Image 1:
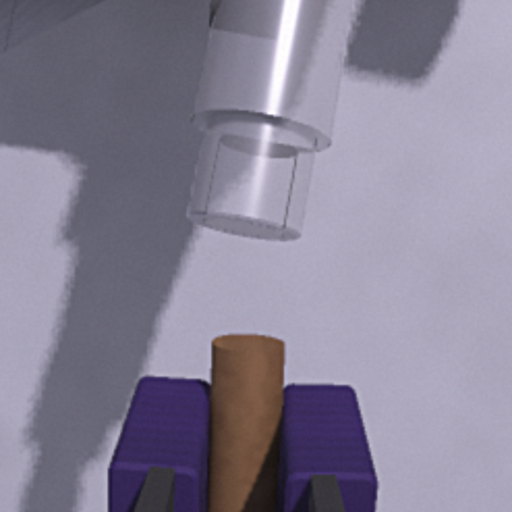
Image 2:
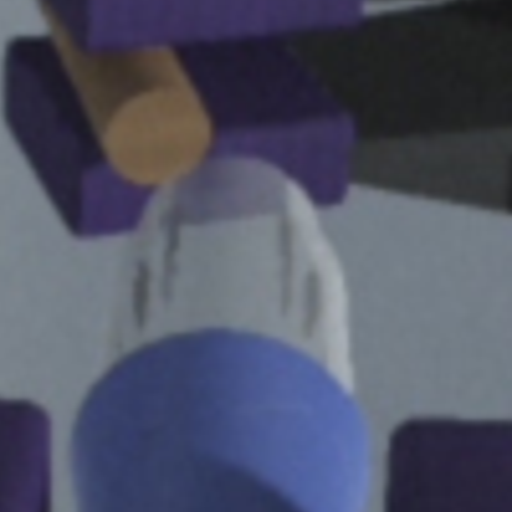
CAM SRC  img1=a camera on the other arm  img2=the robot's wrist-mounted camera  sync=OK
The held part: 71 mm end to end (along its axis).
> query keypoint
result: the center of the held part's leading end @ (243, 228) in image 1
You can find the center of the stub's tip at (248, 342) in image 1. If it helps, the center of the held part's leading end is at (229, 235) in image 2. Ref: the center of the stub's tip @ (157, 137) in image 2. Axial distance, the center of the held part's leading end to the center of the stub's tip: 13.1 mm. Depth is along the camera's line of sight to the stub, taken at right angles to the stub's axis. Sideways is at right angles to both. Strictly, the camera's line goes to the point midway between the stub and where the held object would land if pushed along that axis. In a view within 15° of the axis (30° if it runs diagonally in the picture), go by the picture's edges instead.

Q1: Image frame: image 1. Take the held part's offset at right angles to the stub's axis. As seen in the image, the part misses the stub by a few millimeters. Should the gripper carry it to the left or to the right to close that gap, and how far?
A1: To the right, 1.1 mm
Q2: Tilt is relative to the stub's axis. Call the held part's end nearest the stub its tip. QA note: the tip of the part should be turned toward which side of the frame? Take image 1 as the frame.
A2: Right
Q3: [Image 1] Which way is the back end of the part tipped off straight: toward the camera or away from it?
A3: The back end is tipped away from the camera.
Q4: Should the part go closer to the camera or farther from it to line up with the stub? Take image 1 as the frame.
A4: Farther
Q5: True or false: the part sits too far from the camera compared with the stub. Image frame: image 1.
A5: False
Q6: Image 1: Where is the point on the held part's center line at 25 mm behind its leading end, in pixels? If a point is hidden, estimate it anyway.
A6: (282, 14)
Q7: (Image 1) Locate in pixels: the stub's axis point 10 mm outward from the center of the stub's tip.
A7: (252, 254)
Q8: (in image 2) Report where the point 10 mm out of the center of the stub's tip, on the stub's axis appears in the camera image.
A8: (191, 202)
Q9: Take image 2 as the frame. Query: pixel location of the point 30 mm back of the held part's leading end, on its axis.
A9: (220, 429)
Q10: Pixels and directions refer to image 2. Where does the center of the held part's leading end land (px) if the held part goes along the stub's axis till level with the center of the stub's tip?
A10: (183, 148)
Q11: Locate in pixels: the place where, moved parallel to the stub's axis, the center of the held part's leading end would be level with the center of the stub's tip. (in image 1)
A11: (238, 346)
